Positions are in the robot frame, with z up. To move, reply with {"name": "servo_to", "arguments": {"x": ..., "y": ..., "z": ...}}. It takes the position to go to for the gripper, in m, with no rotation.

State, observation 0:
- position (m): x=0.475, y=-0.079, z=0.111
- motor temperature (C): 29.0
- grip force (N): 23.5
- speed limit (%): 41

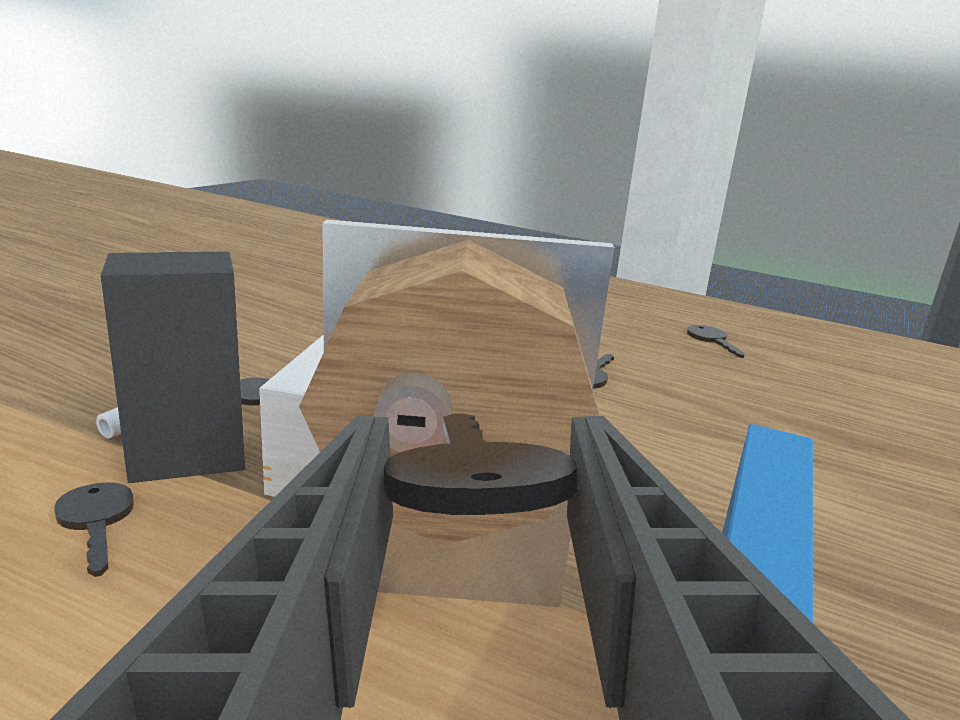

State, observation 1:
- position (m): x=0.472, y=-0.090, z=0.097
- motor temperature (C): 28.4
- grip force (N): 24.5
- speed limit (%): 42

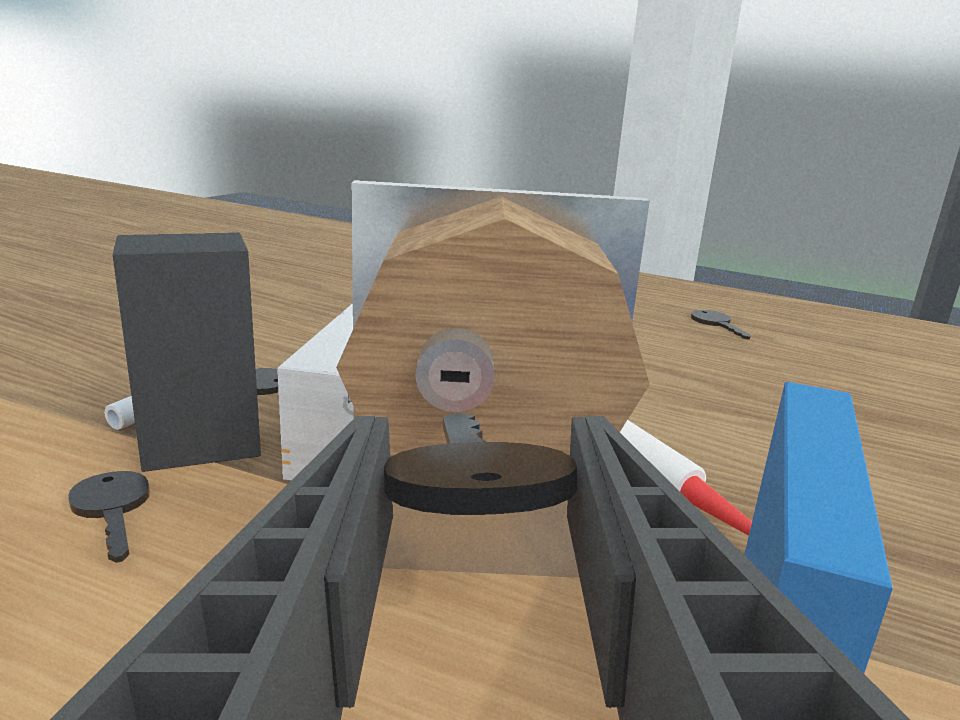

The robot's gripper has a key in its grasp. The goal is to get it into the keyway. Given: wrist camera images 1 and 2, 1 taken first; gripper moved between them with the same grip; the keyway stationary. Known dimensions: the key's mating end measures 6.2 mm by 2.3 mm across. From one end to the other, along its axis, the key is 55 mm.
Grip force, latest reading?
24.5 N
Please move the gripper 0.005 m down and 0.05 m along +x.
{"name": "servo_to", "arguments": {"x": 0.522, "y": -0.090, "z": 0.092}}
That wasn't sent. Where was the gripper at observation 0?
x=0.475, y=-0.079, z=0.111
